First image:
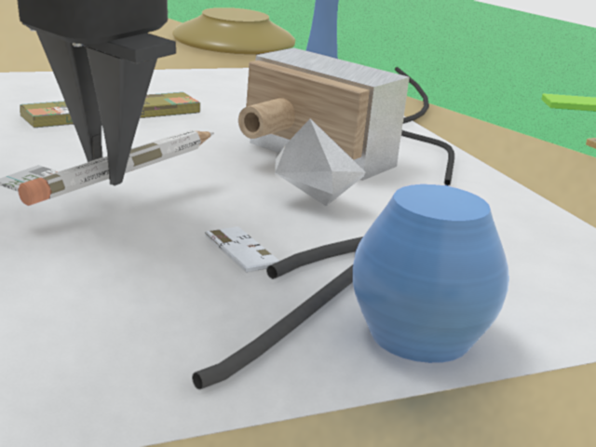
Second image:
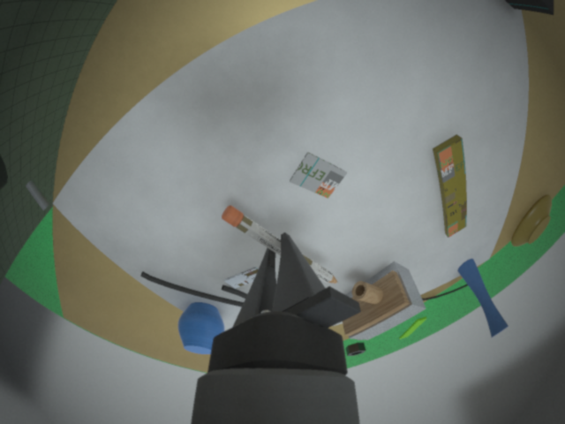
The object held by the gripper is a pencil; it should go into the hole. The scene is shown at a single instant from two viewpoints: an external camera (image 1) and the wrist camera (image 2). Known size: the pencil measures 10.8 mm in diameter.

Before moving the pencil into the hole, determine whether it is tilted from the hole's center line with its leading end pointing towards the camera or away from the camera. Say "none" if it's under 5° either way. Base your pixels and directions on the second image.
none
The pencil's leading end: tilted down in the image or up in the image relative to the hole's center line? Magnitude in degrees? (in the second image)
Down, 8°
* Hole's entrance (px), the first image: [250, 122]
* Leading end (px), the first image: [213, 132]
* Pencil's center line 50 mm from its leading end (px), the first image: [138, 157]
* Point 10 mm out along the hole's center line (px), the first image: [238, 126]
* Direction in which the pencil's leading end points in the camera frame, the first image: [0.69, -0.31, 0.65]
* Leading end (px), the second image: [338, 283]
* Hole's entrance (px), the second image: [359, 290]
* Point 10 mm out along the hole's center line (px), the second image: [352, 288]
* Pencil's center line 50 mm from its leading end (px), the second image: [297, 258]
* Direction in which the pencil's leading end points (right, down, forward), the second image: [0.74, 0.54, 0.39]
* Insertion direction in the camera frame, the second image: [0.81, 0.42, 0.41]
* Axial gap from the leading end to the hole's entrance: 30.8 mm
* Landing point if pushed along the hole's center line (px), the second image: [359, 290]
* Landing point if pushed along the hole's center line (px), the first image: [250, 122]
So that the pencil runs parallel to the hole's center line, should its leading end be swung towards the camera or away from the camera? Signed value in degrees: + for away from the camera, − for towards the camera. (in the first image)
8
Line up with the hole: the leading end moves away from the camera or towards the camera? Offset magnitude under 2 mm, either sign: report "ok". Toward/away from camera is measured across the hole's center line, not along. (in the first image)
ok
